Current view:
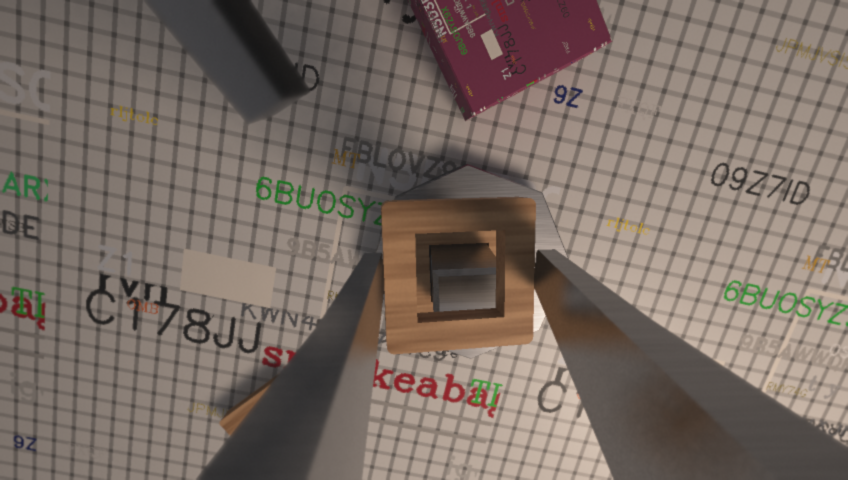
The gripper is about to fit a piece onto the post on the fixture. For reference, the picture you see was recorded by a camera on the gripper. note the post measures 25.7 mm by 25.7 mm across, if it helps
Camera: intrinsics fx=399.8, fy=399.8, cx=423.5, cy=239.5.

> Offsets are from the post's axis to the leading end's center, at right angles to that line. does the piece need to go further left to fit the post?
no
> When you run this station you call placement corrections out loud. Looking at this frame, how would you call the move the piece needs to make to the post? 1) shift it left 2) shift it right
2
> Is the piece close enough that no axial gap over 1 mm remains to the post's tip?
no
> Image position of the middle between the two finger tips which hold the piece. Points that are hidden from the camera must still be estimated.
[459, 268]
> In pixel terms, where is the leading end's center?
[455, 270]
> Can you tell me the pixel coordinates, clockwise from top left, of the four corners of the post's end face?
[438, 276], [498, 274], [498, 330], [440, 332]
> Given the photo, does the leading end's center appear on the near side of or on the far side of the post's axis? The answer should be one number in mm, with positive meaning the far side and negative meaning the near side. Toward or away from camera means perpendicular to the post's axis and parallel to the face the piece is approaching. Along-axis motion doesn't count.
-18.1
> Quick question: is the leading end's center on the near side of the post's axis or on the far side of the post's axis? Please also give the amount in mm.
18.1 mm to the near side
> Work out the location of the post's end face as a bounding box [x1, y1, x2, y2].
[438, 274, 498, 332]
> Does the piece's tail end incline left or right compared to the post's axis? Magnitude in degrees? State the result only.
8 degrees right
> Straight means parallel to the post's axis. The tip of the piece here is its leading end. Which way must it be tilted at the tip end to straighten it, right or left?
right
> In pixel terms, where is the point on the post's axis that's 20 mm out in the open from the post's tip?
[476, 327]
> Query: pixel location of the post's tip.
[469, 303]
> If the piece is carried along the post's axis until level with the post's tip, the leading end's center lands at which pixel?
[451, 259]
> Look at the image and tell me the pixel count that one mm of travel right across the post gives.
2.7
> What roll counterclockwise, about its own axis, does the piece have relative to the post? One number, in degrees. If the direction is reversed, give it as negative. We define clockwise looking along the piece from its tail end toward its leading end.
-1
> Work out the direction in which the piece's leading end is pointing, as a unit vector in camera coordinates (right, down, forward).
[-0.13, -0.15, 0.98]
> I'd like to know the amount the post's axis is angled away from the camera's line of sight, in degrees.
22
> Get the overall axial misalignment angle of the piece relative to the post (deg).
8
